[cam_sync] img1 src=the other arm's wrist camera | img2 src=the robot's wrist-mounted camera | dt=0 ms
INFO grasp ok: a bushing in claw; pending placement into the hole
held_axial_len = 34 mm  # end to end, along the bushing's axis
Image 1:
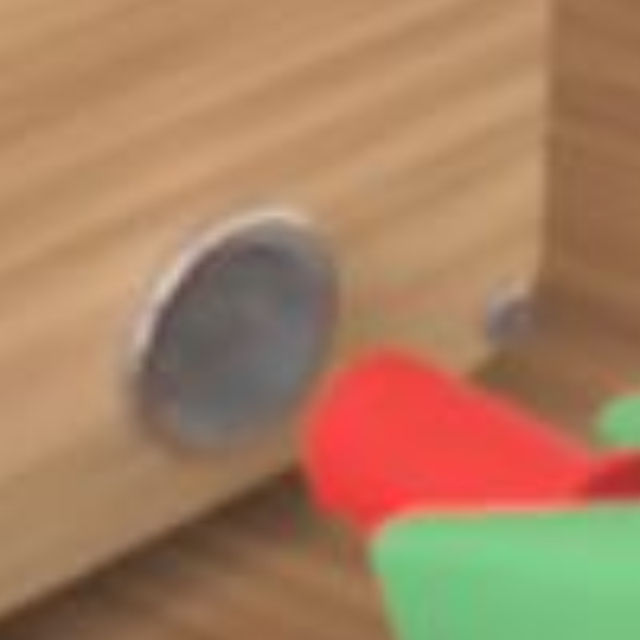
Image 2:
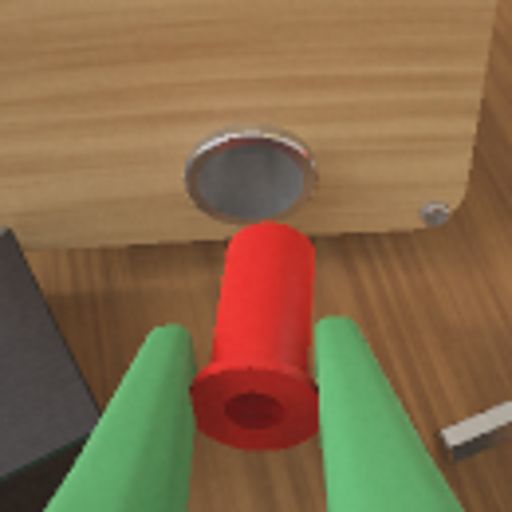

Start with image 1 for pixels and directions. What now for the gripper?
Swing the bushing's back end 9 degrees farther from the camera, pivoting on its tip. Move the bushing 5.0 mm closer to the camera. Then push it straight in.
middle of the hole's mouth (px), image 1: [241, 342]
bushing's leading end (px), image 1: [373, 431]
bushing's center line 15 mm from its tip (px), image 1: [479, 492]
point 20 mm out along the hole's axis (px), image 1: [393, 437]
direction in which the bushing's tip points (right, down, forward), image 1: [-0.60, -0.45, 0.67]
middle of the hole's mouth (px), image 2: [251, 183]
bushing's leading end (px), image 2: [271, 255]
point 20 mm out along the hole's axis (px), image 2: [251, 270]
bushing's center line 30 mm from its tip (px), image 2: [256, 392]
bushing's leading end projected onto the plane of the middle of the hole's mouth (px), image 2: [269, 197]
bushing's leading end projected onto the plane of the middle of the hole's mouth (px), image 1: [269, 367]
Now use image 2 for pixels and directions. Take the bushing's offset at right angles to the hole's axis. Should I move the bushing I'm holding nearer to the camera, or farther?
I should move it nearer.
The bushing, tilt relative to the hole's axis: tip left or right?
right
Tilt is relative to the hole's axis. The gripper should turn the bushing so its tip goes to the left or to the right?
So the tip goes to the left.
